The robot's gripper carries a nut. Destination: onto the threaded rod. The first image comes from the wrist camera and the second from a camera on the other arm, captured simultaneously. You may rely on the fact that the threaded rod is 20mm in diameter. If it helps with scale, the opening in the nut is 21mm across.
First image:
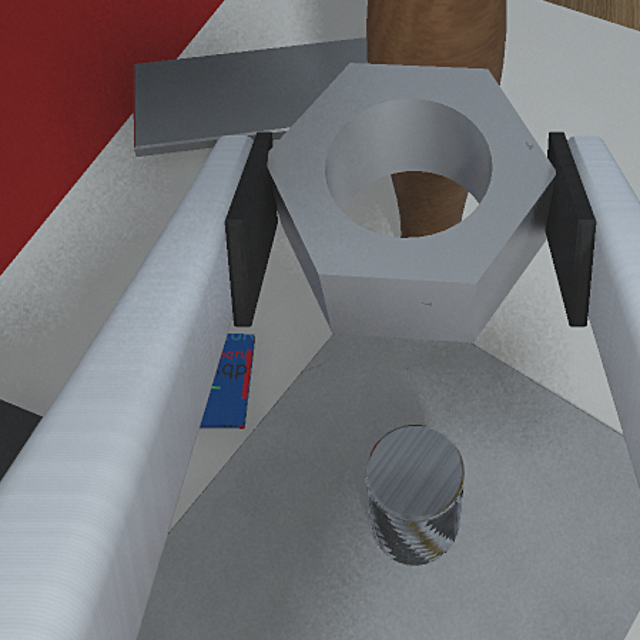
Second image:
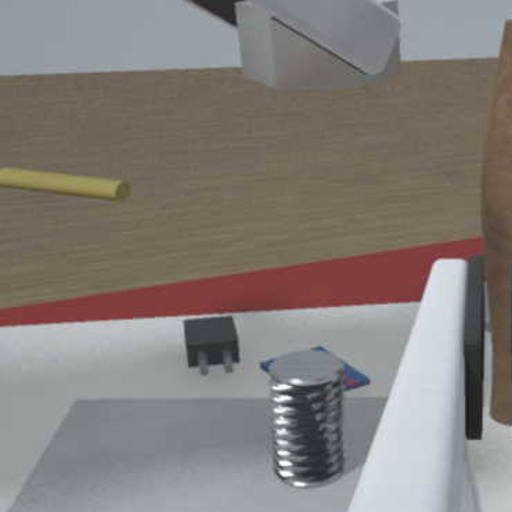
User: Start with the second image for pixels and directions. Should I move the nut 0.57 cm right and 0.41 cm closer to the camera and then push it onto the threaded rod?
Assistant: Not yet. That move goes the wrong way. Tilt the nut's rear end 3.5° right, pivoting on its bottom. Move the nut 0.57 cm left and 0.41 cm closer to the camera. Then guide it straight on.
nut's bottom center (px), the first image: [412, 233]
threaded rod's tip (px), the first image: [415, 470]
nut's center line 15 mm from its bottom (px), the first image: [409, 174]
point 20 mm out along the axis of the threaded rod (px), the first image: [415, 430]
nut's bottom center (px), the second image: [322, 76]
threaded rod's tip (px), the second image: [306, 364]
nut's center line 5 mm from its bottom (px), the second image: [321, 54]
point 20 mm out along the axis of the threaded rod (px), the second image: [304, 293]
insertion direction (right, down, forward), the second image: [-0.05, 0.92, 0.39]
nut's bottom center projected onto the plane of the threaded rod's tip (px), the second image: [328, 357]
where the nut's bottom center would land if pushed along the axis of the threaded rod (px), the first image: [412, 435]
